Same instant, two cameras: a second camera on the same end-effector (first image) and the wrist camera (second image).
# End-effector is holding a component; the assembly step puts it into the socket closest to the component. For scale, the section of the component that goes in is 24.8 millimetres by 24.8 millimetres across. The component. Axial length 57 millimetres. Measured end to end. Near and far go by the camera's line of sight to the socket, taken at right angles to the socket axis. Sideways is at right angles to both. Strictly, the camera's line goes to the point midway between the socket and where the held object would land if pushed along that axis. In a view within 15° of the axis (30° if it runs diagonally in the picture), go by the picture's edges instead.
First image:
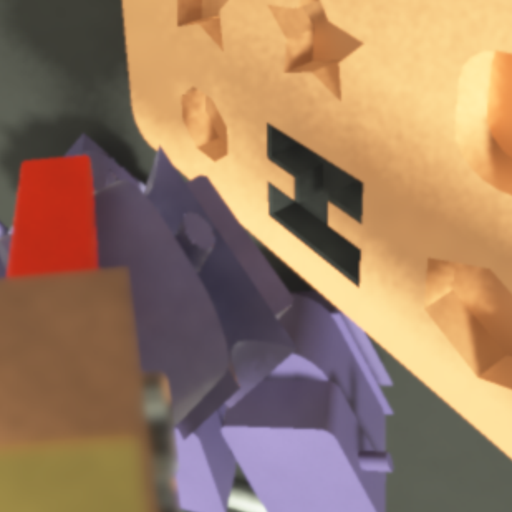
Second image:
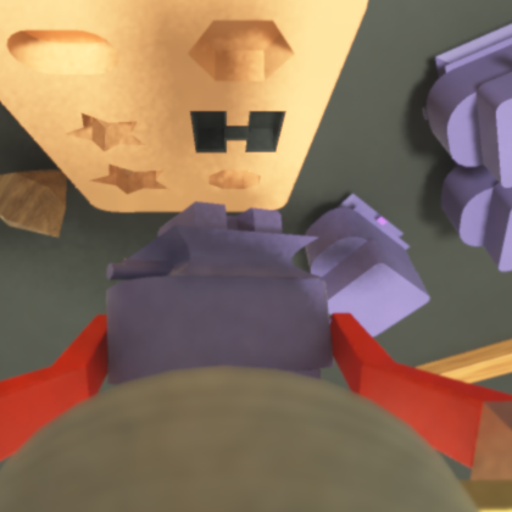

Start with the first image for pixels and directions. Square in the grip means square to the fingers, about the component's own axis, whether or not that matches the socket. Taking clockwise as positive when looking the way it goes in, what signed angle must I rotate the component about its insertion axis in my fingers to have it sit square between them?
-28°
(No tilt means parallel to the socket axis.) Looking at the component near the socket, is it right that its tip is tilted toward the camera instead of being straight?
Yes
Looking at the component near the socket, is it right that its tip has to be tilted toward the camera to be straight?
No
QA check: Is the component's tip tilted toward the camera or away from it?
The tip is tilted 3° toward the camera.
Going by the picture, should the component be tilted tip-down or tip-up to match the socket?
tip-down
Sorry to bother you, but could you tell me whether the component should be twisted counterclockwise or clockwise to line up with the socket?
Counterclockwise
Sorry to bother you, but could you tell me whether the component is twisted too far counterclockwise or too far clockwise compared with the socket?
Clockwise
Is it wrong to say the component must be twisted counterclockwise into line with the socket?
No
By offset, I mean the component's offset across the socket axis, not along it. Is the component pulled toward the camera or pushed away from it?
pulled
